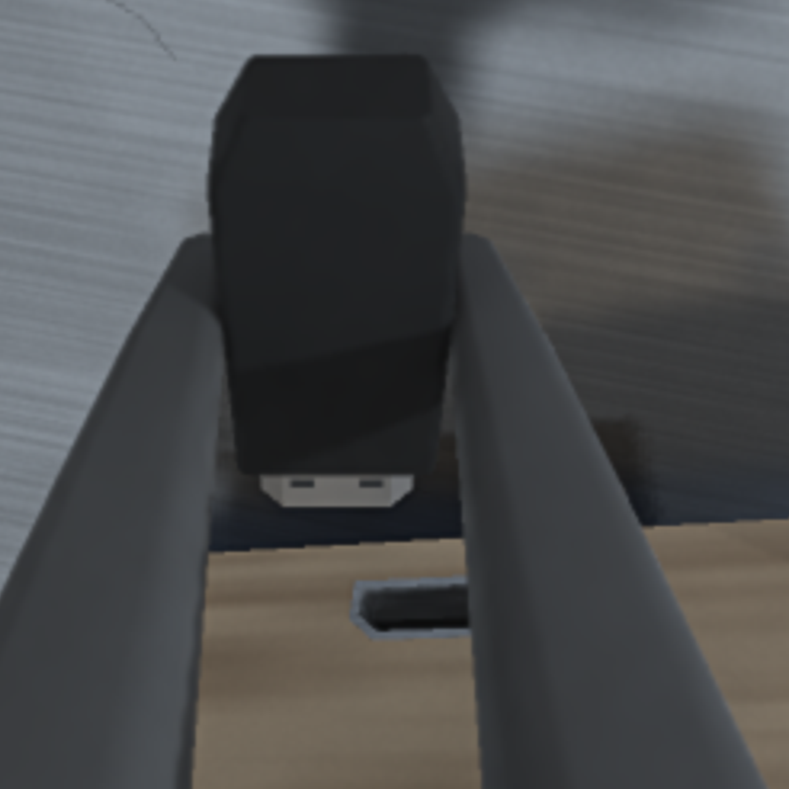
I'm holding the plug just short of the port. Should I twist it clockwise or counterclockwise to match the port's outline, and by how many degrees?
Clockwise, 7 degrees.
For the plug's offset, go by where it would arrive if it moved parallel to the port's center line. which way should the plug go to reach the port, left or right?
right
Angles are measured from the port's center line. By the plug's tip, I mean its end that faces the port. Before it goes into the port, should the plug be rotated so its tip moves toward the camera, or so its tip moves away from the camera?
It should be rotated so its tip moves toward the camera.
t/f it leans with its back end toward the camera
true
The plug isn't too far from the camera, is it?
Yes, it is.
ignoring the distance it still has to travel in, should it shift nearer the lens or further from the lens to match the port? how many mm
nearer the lens, 2.5 mm
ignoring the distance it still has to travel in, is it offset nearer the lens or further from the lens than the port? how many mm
further from the lens, 2.5 mm
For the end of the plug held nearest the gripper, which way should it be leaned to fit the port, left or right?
left
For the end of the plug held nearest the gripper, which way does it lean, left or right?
right
